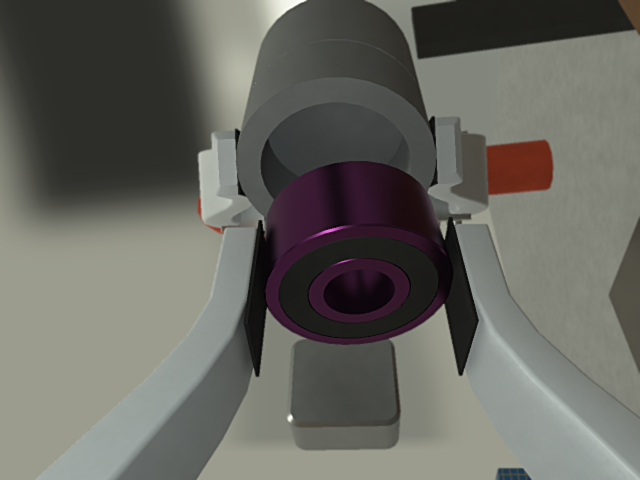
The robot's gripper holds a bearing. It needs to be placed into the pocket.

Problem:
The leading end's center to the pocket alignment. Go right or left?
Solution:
Left
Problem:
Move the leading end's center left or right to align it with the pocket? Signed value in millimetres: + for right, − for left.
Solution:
-3
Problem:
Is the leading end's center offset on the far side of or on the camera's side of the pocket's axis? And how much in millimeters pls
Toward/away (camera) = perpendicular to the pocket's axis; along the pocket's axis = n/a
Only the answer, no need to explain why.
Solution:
0 mm
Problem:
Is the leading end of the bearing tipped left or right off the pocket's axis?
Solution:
Left
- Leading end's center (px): (349, 229)
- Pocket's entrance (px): (335, 170)
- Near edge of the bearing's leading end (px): (349, 161)
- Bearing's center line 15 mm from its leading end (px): (358, 288)
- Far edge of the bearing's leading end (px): (350, 282)
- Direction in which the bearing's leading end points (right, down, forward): [-0.06, -0.71, 0.70]
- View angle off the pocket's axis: 36.4°
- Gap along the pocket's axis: 19 mm
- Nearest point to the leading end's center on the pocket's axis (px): (336, 228)
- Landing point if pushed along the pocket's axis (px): (347, 170)
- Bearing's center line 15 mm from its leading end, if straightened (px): (352, 286)
